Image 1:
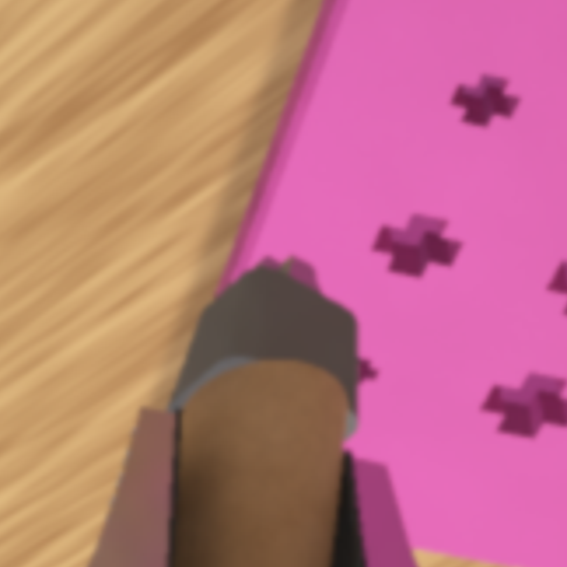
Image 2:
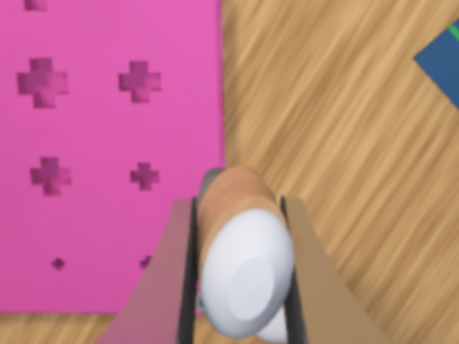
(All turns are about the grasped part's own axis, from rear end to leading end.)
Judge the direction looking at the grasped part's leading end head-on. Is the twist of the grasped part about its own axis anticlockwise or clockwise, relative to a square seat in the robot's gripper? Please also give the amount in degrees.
17° anticlockwise
